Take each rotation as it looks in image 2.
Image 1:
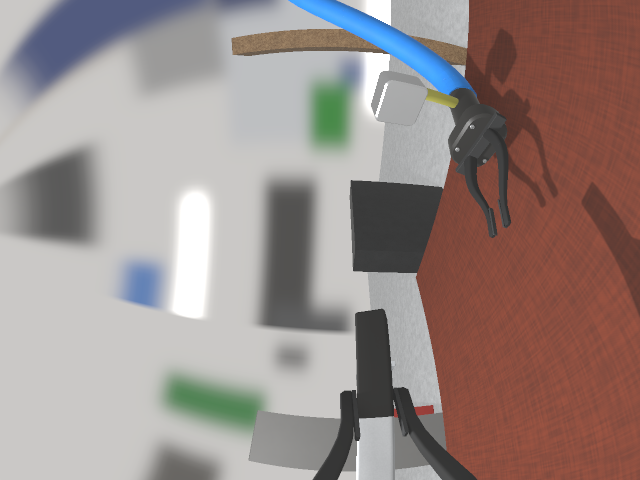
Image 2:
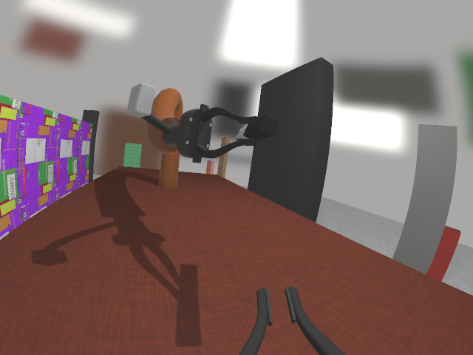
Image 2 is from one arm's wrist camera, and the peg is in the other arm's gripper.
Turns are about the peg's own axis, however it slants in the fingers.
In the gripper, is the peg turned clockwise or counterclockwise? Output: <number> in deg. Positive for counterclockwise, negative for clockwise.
-18
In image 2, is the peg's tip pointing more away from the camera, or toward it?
Toward
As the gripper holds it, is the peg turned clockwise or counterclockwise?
Clockwise
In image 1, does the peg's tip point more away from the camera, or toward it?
Away
